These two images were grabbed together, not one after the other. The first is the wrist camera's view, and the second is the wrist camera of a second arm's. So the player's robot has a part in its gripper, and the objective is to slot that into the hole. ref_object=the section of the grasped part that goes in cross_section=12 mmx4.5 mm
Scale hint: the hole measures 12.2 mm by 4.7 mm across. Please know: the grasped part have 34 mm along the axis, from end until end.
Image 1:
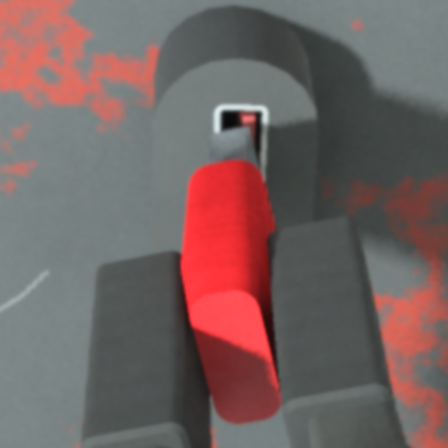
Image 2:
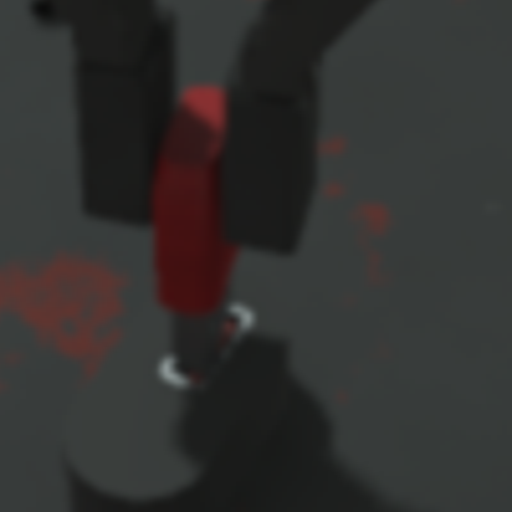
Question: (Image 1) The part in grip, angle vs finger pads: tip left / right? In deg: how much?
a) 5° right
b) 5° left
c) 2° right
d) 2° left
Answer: c

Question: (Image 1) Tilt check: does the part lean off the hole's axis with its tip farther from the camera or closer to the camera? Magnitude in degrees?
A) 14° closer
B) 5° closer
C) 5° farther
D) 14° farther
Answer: C

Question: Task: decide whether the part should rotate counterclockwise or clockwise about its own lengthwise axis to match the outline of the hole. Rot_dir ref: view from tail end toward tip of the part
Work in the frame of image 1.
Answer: Clockwise

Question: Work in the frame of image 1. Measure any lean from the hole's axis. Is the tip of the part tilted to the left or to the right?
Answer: The tip is tilted to the right.

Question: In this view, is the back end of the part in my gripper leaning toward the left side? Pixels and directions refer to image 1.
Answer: Yes

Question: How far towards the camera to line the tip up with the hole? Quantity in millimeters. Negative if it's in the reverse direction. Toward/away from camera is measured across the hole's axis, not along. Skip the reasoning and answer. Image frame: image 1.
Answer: 1.0

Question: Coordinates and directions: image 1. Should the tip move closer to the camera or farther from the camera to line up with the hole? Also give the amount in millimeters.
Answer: 1.0 mm closer
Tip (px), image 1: (240,177)
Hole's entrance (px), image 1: (239,157)
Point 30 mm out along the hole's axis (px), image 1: (251,330)
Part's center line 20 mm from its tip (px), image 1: (238,275)
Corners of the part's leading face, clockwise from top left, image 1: (208,133), (248,125), (271,220), (232,228)
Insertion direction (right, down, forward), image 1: [-0.01, -0.41, 0.91]
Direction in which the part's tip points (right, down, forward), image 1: [0.04, -0.34, 0.94]
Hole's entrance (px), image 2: (206,344)
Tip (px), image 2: (202,337)
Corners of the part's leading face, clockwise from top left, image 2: (197,299), (232,306), (208,376), (171,369)
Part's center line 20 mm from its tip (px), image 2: (200,215)
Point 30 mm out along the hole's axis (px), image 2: (205,176)
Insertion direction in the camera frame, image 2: [0.03, 0.75, 0.66]
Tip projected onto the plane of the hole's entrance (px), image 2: (203,350)
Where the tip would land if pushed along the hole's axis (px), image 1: (239,165)
